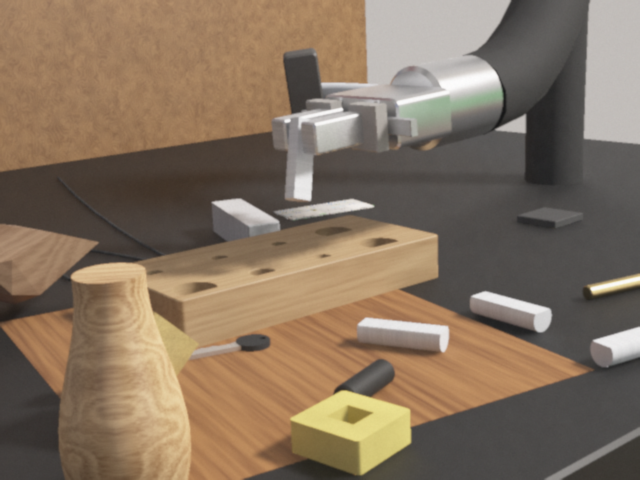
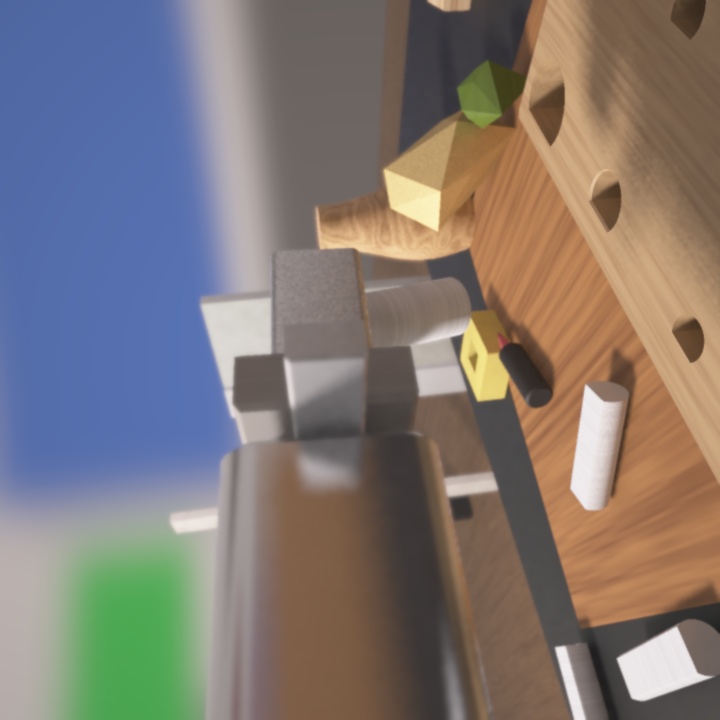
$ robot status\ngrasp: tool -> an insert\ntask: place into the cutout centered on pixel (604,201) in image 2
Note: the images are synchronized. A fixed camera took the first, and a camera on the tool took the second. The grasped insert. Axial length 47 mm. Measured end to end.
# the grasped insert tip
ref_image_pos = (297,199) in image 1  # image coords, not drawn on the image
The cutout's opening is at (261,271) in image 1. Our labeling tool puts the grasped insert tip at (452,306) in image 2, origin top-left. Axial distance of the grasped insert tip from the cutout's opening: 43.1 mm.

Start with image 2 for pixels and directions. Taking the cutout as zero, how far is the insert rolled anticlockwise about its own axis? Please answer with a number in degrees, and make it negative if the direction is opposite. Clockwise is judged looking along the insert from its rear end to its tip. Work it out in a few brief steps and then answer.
Across its tip, its midline runs from (438,287) to (468,326)
Matched to the cutout, that would run from (438,286) to (467,327)
So it's rolled about 2° anticlockwise
Answer: +2
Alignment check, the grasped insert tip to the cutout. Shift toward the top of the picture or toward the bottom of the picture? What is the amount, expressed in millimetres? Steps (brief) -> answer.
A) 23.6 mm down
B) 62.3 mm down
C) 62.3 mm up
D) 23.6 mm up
Tip at (452,306), cutout at (604,201)
Gap along the axis ≈ 43.1 mm
Pushed straight in, it lands at (609,291)
Its miss has a component of 89.8 px toward the bottom of the picture
Scale that way ≈ 3.81 px/mm
Offset = 89.8 / 3.81 = 23.6 mm
Answer: D
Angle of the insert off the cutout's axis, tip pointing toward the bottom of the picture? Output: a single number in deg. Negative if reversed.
-4
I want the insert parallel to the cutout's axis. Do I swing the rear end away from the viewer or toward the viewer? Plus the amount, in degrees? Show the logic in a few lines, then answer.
If it were straight, the insert would be seen about 74° from end-on
It's seen about 55° from end-on
Its rear end leans 74 - 55 = 19° toward the viewer, so its tip points away from the viewer
Answer: away, 19°
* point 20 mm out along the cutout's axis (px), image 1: (259,239)
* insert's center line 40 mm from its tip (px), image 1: (301,132)
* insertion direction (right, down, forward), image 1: [0.04, 0.97, 0.25]
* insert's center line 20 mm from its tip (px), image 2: (386,320)
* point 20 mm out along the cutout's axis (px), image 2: (531,207)
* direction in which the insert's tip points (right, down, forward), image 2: [0.88, -0.21, 0.43]
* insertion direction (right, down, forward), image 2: [0.99, -0.11, 0.11]
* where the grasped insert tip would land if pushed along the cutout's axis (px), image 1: (301,270)
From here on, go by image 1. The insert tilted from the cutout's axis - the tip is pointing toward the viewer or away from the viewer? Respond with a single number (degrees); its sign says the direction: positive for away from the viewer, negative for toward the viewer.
-19
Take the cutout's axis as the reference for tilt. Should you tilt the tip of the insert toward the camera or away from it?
away
